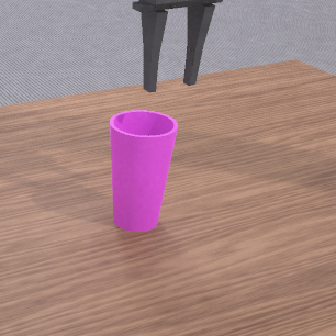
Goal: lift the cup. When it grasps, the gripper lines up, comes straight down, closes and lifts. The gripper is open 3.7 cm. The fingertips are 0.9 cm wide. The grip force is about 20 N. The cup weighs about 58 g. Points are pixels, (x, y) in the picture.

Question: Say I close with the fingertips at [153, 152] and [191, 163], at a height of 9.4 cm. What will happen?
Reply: A finger hits the cup on the way in.
